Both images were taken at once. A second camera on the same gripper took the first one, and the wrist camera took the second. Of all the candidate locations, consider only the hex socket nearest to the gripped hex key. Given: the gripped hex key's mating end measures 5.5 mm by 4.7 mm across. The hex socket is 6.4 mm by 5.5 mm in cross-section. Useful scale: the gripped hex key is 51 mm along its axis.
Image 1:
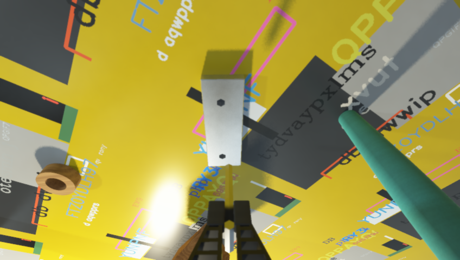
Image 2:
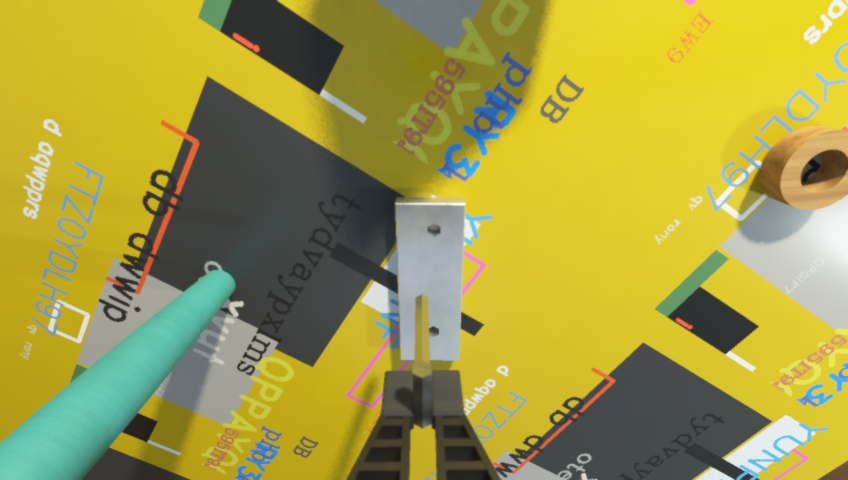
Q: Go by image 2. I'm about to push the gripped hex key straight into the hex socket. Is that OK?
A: Not yet. Tilt the gripped hex key's back end 7° toward the camera, pivoting on its tip. Move the gripped hex key 4 mm right and 17 mm toward the camera. Then push it straight in.
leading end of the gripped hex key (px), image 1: (228, 166)
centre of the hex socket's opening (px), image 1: (222, 156)
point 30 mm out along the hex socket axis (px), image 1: (222, 184)
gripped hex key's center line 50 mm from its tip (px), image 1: (229, 231)
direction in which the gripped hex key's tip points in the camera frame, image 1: [-0.01, -0.50, 0.87]
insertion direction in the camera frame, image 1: [-0.04, -0.60, 0.80]
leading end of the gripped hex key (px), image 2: (421, 299)
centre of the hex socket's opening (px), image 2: (434, 230)
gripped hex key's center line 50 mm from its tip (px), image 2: (422, 419)
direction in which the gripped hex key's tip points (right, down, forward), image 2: [-0.01, -0.50, 0.87]
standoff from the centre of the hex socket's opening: 28 mm
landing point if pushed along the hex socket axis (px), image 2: (423, 265)
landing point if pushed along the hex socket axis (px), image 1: (227, 141)
